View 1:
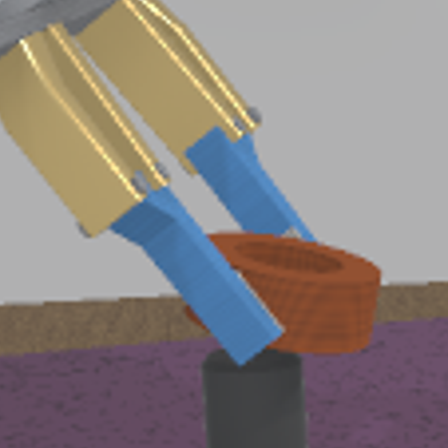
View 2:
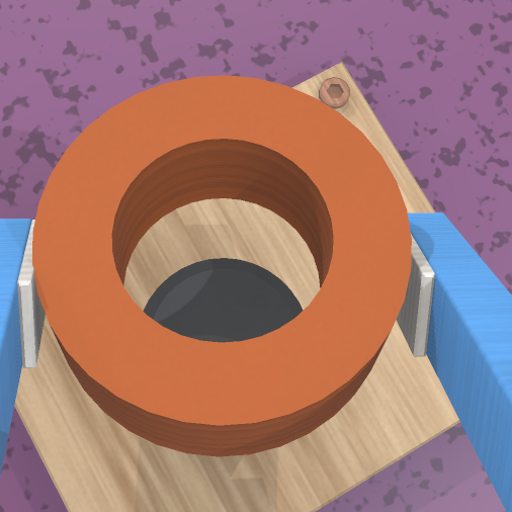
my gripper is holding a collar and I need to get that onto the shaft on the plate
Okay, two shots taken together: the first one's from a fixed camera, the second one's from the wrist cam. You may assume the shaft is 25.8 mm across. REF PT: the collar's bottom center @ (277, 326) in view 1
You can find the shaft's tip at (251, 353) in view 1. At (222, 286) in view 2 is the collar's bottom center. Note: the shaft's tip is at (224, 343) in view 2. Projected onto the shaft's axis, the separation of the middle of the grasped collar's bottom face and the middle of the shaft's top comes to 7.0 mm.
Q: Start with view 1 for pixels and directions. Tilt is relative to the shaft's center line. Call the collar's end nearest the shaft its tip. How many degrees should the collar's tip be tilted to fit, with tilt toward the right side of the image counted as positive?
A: 12°
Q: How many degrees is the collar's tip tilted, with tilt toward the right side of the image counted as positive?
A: -12°
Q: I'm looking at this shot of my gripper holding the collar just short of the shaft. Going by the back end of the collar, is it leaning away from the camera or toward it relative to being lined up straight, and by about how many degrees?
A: Toward the camera, 2°
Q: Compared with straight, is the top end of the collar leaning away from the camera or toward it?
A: Toward
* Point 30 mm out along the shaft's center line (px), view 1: (243, 235)
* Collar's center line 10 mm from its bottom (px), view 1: (284, 288)
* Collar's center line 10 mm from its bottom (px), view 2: (222, 259)
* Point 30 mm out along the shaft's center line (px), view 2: (238, 319)
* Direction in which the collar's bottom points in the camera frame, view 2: [-0.03, 0.45, 0.89]
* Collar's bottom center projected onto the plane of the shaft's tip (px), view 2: (219, 293)
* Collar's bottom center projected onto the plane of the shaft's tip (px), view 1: (279, 353)
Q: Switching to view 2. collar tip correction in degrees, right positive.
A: -3
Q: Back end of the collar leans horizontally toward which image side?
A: Left
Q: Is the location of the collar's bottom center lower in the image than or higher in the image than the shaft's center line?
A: Higher
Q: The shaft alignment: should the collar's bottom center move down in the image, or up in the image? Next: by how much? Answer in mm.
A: 7 mm down
